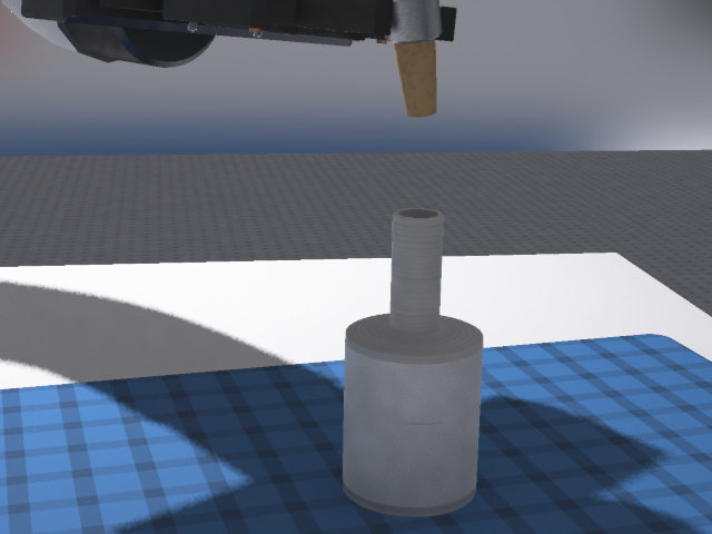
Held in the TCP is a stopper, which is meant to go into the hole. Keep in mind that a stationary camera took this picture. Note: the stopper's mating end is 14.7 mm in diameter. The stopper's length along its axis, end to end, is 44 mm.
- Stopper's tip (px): [421, 113]
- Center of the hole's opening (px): [418, 213]
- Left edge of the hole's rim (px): [398, 212]
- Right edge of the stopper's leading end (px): [436, 111]
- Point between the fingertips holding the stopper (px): [416, 20]
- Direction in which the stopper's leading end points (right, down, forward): [0.12, 0.91, 0.39]
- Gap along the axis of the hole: 37.7 mm
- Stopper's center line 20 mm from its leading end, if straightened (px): [423, 58]
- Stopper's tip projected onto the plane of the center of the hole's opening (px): [418, 212]
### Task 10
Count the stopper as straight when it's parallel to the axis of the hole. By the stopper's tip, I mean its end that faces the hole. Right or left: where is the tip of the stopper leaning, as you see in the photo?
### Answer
right
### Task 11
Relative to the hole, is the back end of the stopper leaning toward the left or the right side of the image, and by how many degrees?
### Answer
Toward the left side, 8 degrees
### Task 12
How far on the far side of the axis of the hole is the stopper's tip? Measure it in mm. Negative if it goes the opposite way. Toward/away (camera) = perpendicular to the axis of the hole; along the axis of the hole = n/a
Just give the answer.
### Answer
1.7
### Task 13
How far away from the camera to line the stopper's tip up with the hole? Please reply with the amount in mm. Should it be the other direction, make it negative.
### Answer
-1.7
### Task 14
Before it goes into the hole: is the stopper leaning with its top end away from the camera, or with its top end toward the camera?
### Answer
toward
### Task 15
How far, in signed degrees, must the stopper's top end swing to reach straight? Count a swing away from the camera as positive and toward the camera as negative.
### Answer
+8°
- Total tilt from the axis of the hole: 11 deg
